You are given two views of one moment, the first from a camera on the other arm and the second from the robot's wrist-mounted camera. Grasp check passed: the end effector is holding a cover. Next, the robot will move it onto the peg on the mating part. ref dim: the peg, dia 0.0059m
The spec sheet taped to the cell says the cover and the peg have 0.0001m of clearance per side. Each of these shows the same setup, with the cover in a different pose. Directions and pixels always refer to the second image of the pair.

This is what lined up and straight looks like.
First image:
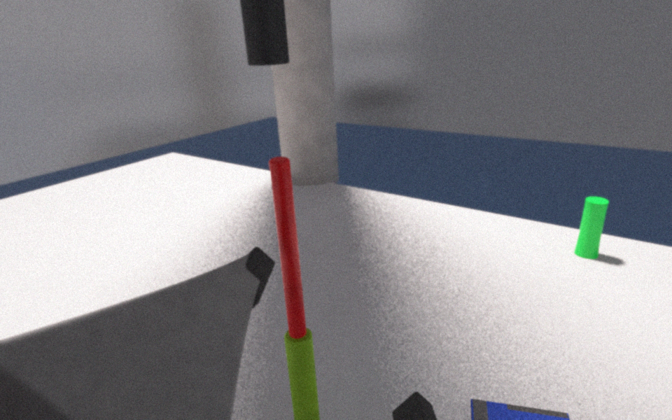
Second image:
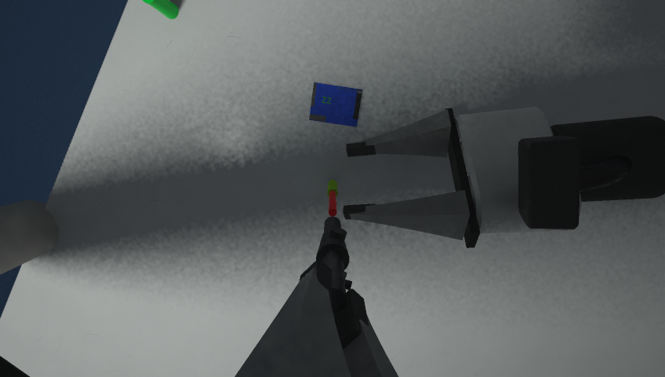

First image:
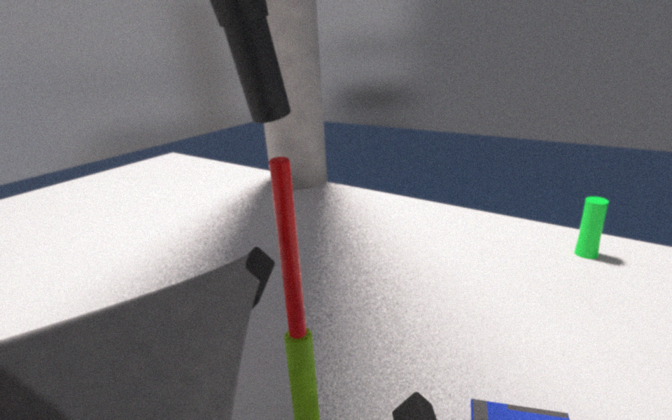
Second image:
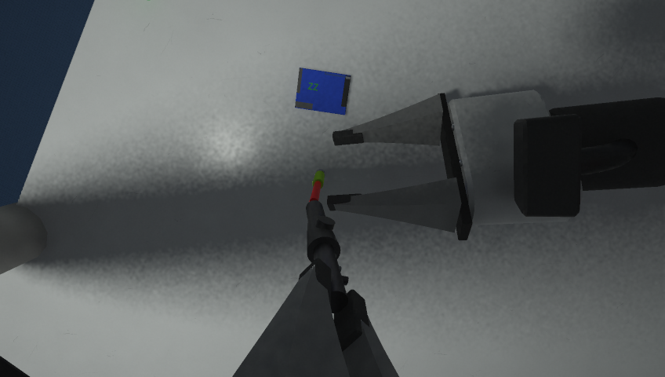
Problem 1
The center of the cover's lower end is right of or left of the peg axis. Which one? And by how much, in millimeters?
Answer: Right, 1 mm
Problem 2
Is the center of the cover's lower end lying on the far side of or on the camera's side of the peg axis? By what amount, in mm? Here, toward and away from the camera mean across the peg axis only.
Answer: 0 mm
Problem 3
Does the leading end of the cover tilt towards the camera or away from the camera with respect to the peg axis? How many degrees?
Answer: Towards, 6.0 deg
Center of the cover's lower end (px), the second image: (314, 207)

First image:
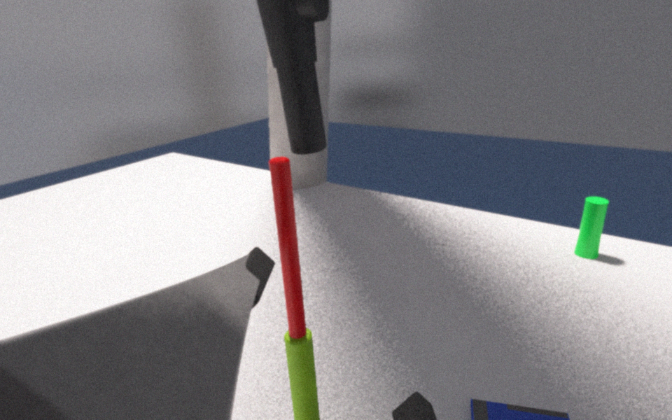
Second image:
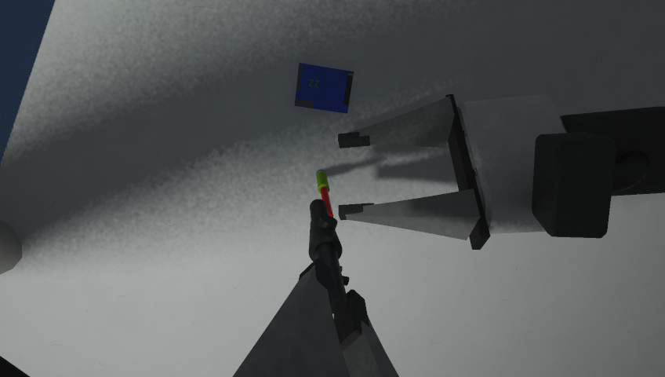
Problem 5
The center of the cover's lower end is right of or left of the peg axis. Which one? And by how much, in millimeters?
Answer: Left, 6 mm
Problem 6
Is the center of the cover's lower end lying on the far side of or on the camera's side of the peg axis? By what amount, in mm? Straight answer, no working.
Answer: Camera's side, 8 mm
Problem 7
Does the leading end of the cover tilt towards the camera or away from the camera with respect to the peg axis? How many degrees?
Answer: Towards, 4.5 deg
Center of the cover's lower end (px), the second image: (318, 206)

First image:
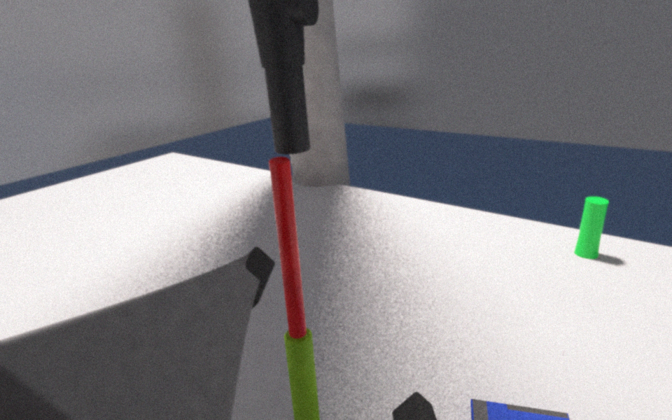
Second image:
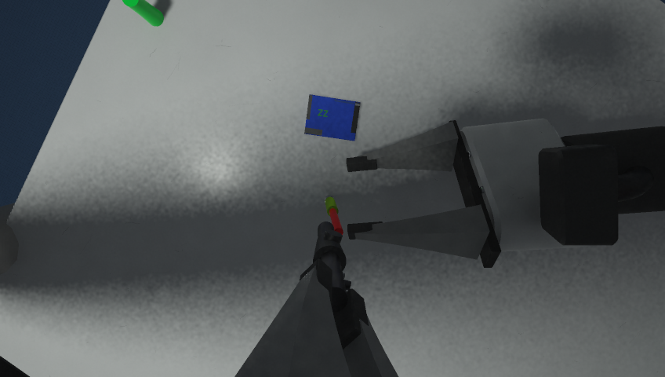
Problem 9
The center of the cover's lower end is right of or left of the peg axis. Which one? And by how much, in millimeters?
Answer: Left, 8 mm
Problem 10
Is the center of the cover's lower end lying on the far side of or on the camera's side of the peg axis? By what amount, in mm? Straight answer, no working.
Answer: Camera's side, 4 mm
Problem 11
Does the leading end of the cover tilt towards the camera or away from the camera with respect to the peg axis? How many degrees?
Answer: Towards, 1.0 deg
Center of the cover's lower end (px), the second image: (325, 229)

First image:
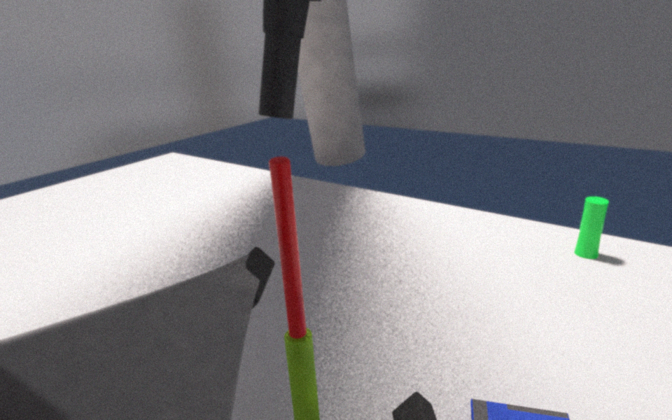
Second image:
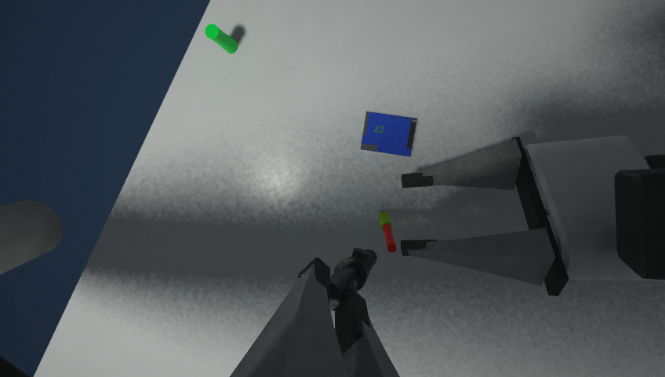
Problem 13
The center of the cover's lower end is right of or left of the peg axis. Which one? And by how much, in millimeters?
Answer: Left, 15 mm
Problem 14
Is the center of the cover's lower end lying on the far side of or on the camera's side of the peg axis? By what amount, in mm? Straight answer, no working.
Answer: Far side, 1 mm
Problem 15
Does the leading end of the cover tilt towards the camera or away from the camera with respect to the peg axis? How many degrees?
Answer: Away, 10.8 deg
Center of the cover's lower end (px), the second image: (368, 257)
